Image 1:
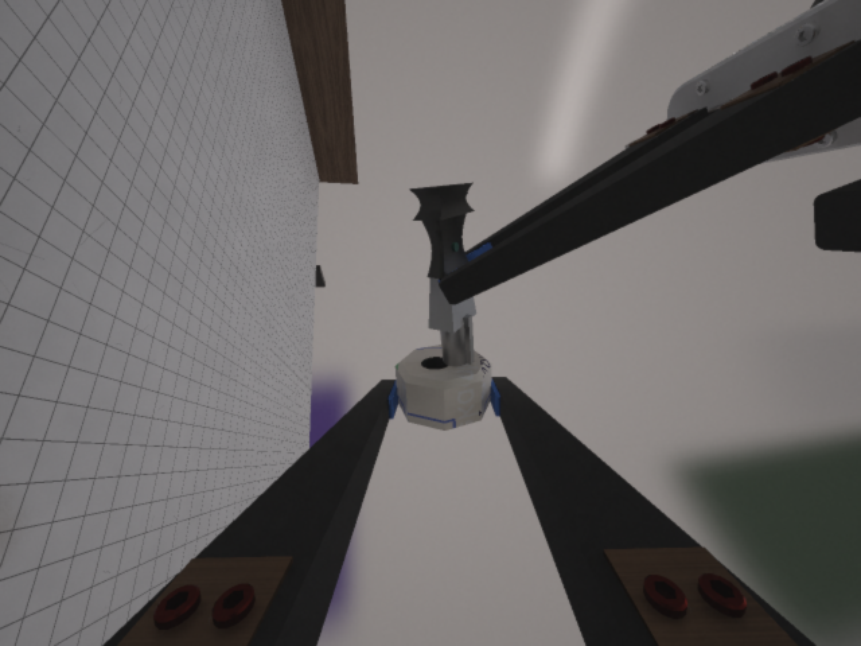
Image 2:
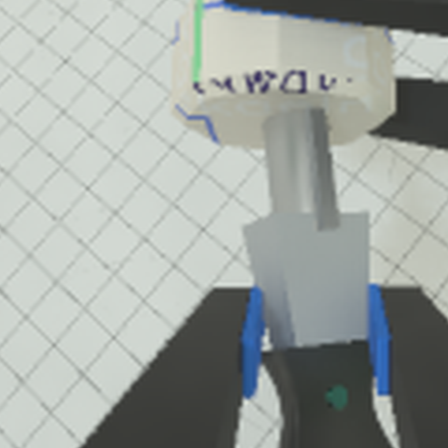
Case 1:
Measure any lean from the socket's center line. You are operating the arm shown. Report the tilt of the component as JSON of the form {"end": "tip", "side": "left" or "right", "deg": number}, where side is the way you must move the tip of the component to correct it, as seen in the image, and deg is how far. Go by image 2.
{"end": "tip", "side": "right", "deg": 6}
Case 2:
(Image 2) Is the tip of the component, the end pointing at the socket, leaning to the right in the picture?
No
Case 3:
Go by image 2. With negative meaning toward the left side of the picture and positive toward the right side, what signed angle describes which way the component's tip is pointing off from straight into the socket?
-6°
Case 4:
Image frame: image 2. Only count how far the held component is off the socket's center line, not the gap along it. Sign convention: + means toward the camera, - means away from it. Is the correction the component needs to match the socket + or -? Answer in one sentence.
The correction is -.
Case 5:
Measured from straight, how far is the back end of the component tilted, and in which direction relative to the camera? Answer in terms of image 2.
4°, away from the camera
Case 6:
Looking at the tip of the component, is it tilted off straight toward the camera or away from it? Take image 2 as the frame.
Toward
